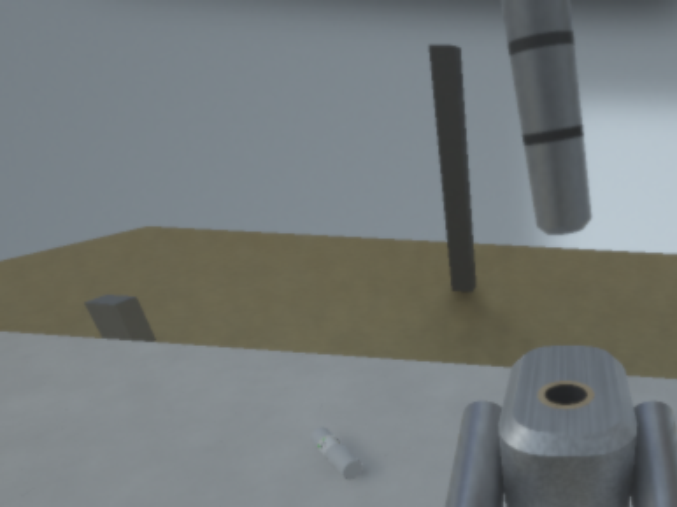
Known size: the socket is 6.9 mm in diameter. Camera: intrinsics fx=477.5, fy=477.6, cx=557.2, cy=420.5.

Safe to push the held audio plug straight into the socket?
Not yet. Swing the held audio plug's tail end 8° to the right, pivoting on its tip. Shift the held audio plug 9.1 mm away from the viewer. Then push it straight in.

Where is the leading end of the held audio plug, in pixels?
x=565, y=230

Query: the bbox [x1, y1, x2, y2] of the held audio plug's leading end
[546, 225, 584, 235]

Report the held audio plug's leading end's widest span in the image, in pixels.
38 px

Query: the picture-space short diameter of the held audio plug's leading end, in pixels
8 px

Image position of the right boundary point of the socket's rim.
x=587, y=394

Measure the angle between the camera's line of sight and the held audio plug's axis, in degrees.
79°

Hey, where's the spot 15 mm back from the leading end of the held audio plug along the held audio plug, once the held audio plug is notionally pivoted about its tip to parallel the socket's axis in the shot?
x=565, y=68

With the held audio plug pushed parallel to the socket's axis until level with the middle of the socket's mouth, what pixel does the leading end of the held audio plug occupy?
x=565, y=425

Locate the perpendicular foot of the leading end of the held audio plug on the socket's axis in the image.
x=565, y=216
